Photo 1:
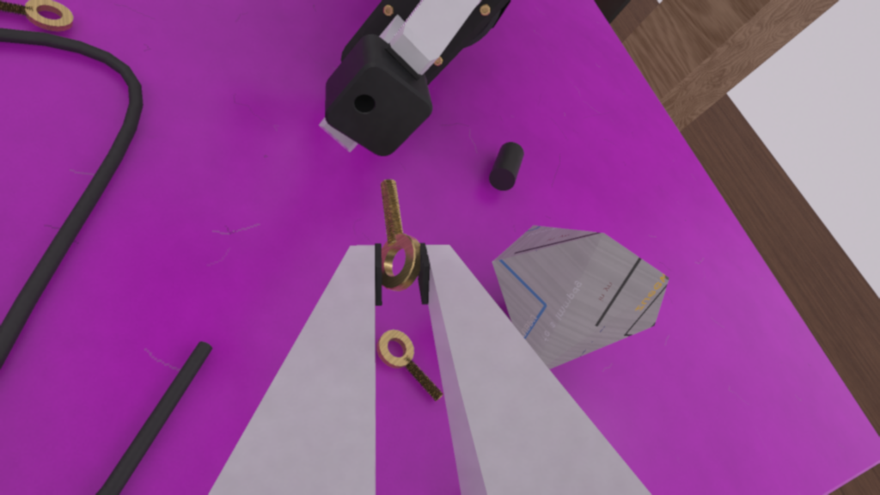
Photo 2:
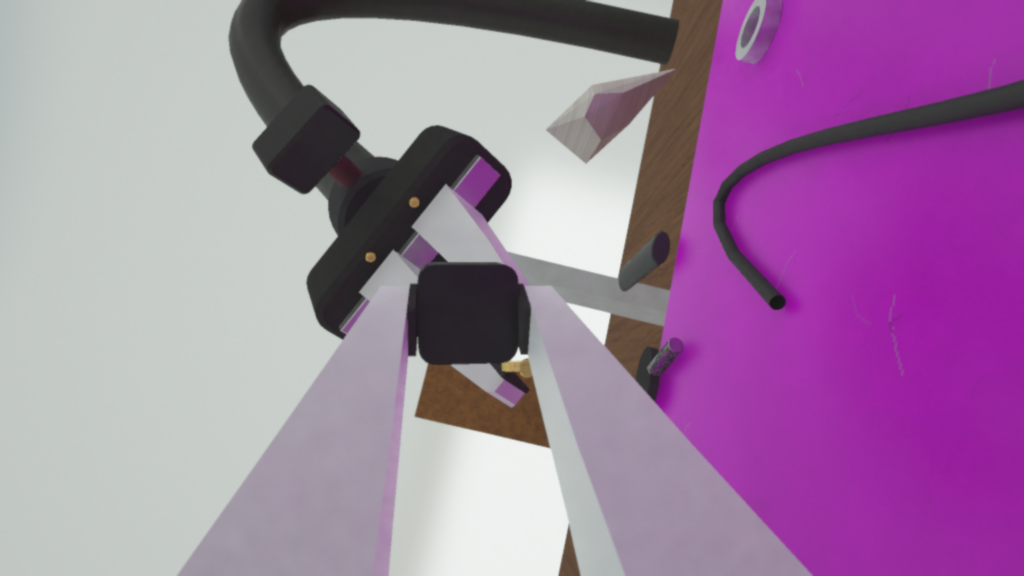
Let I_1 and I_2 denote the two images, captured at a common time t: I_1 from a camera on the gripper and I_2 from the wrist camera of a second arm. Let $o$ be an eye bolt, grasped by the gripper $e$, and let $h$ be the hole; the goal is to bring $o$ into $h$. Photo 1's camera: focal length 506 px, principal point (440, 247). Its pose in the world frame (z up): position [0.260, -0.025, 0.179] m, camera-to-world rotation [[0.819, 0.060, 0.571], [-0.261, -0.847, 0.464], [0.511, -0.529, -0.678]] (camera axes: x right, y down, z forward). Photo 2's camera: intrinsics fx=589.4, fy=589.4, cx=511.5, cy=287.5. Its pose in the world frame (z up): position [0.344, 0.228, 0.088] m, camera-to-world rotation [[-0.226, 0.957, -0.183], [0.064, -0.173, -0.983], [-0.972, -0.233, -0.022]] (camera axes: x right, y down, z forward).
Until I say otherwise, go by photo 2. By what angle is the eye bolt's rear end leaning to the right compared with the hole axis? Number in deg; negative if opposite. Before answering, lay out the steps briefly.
Tip at (528, 368)
30 mm back along its center line: (527, 365)
If it were straight, that would be at (511, 348)
The difference has a component of 14.7 px to the right
At about 3.1 px/mm, that's 14.7 / 3.1 = 4.7 mm
Its rear end leans asin(4.7 / 30) = 9° that way, so its tip points to the left
Final answer: 9
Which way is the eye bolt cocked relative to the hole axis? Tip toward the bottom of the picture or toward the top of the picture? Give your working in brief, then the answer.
Tip at (528, 368)
30 mm back along its center line: (527, 365)
If it were straight, that would be at (511, 348)
The difference has a component of 16.9 px toward the bottom of the picture
At about 3.09 px/mm, that's 16.9 / 3.09 = 5.5 mm
Its rear end leans asin(5.5 / 30) = 11° that way, so its tip points toward the top of the picture
Final answer: Up
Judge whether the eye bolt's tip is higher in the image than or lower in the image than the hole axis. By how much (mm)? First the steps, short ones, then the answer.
Tip at (528, 368), hole at (464, 287)
Gap along the axis ≈ 0.7 mm
Pushed straight in, it lands at (528, 369)
Its miss has a component of 83.5 px toward the bottom of the picture
Scale that way ≈ 3.76 px/mm
Offset = 83.5 / 3.76 = 22.2 mm
Final answer: 22.2 mm lower
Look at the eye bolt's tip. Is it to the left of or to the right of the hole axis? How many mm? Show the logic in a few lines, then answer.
Tip at (528, 368), hole at (464, 287)
Gap along the axis ≈ 0.7 mm
Pushed straight in, it lands at (528, 369)
Its miss has a component of 64.3 px to the right
Scale that way ≈ 3.77 px/mm
Offset = 64.3 / 3.77 = 17.1 mm
Final answer: 17.1 mm right
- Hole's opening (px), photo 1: (364, 104)
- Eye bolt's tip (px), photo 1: (388, 183)
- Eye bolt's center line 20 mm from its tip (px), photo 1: (395, 239)
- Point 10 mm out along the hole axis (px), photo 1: (366, 125)
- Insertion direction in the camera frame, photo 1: [-0.14, -0.73, 0.67]
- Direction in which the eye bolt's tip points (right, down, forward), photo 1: [-0.15, -0.87, 0.47]
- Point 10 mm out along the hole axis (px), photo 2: (461, 284)
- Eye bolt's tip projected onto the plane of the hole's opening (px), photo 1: (388, 182)
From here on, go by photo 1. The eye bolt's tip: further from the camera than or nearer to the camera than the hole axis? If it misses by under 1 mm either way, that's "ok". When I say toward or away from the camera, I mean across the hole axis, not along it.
Further
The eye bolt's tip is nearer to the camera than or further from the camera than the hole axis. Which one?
Further
